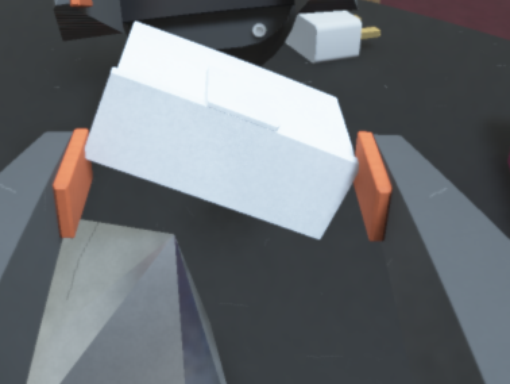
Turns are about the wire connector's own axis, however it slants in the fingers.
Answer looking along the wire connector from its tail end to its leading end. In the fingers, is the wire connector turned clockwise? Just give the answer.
yes
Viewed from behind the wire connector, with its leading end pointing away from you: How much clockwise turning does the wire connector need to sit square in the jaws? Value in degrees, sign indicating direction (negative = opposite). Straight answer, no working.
-22
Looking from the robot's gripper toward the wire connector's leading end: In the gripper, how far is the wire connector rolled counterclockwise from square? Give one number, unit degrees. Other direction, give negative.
-22
